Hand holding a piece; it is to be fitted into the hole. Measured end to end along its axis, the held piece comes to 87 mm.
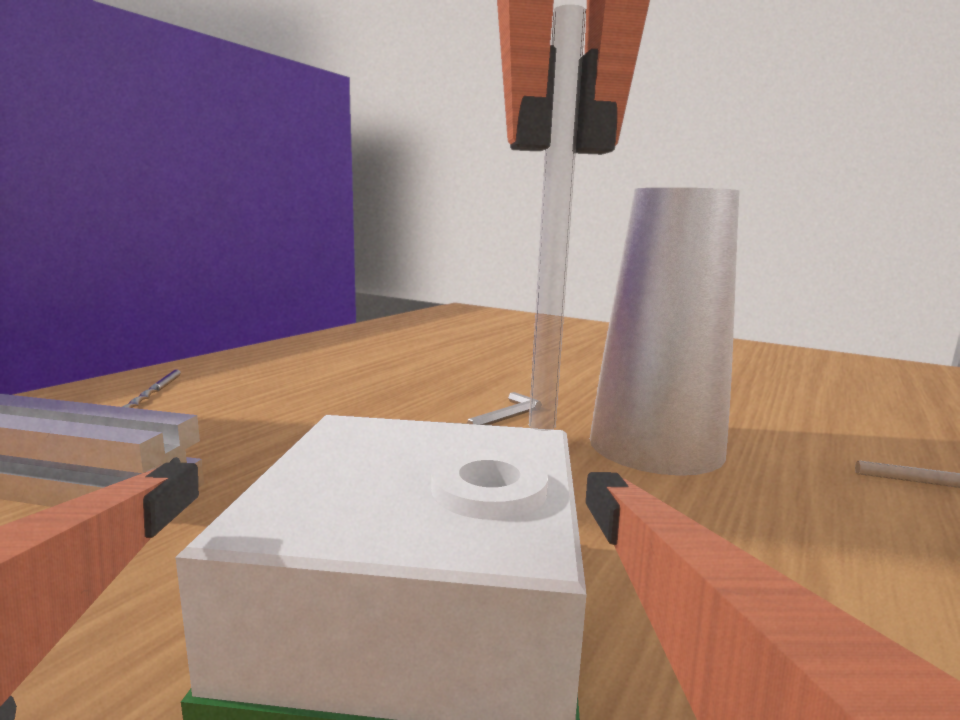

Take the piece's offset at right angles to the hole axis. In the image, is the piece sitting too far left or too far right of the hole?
Right
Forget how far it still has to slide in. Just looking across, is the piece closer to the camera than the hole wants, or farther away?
closer
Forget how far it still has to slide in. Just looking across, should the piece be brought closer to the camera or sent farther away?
farther away
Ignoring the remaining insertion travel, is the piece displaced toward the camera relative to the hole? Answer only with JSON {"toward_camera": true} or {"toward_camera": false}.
{"toward_camera": true}
